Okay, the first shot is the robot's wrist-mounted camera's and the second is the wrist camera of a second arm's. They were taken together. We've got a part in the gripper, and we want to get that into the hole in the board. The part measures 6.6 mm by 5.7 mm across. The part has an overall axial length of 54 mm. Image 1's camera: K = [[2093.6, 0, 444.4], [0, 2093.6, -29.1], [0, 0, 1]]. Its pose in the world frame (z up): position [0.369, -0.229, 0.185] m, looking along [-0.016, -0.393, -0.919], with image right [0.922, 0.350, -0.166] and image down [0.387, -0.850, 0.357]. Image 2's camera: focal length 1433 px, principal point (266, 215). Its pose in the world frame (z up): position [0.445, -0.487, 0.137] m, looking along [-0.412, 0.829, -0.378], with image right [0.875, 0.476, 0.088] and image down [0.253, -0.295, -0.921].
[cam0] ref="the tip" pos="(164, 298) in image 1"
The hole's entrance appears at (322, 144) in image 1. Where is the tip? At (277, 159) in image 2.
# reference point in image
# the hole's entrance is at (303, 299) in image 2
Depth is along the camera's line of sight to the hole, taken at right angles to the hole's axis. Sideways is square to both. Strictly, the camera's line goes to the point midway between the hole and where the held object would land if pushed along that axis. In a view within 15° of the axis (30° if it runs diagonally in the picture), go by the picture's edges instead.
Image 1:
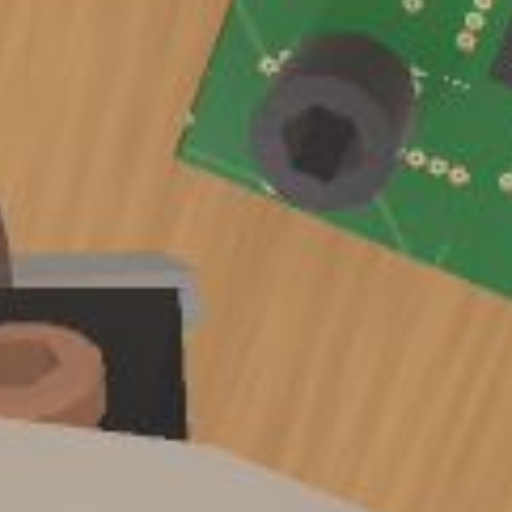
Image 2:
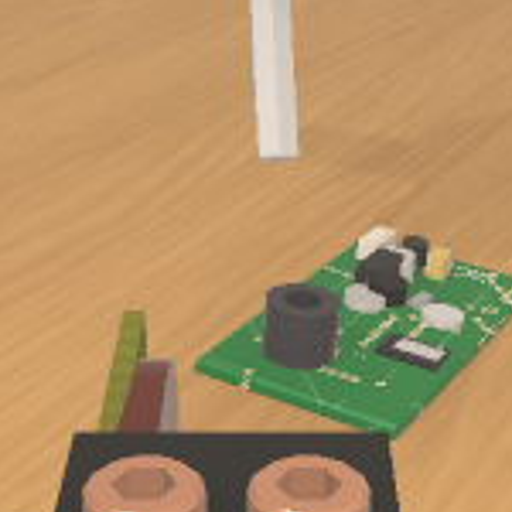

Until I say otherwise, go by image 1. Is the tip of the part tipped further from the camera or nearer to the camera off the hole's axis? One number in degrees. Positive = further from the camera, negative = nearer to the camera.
19
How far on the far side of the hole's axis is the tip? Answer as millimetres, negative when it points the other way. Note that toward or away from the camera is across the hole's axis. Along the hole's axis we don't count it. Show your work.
Image 1: tip at (164, 298), hole at (322, 144)
Image 2: tip at (277, 159), hole at (303, 299)
Let g be the gap along the axis, d the offset away from image 1's camera, and s the offset to the right in image 1
s ≈ -4.7 mm
In image 1 it looks 14.2 mm out along the axis: 0.48 g + 0.88 d + 0.03 s = 14.2
In image 2 it looks 20.0 mm out along the axis: 0.9 g - 0.37 d - 0.22 s = 20.0
Solving: g = 22.7 mm, d = 3.9 mm
So: 3.9
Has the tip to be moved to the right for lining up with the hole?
Yes
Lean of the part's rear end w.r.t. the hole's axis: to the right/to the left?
Left
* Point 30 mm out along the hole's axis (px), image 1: (219, 346)
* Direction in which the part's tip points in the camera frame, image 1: [0.33, 0.11, 0.94]
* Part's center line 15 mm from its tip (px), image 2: (272, 58)
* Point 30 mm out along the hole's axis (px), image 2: (324, 113)
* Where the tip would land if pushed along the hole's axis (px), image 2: (264, 297)
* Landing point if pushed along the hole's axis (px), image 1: (248, 153)
